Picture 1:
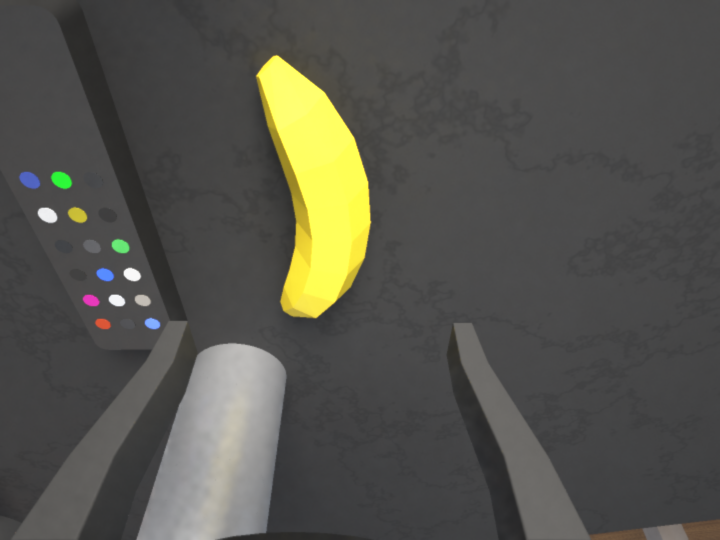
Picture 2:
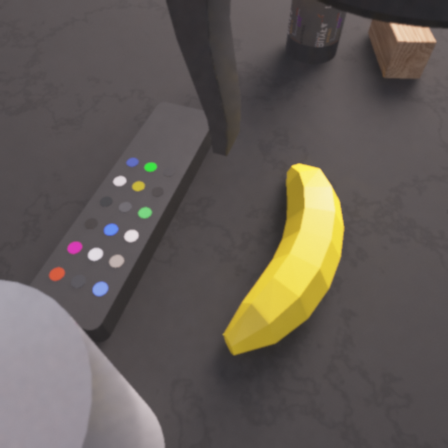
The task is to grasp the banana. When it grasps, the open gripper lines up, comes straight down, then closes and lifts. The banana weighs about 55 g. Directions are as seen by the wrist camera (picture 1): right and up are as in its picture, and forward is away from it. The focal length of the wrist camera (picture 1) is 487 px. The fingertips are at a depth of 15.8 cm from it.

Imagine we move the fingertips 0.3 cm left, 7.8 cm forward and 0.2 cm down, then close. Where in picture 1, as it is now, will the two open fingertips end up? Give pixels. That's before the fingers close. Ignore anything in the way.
[243, 319] and [414, 320]

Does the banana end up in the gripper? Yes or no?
No
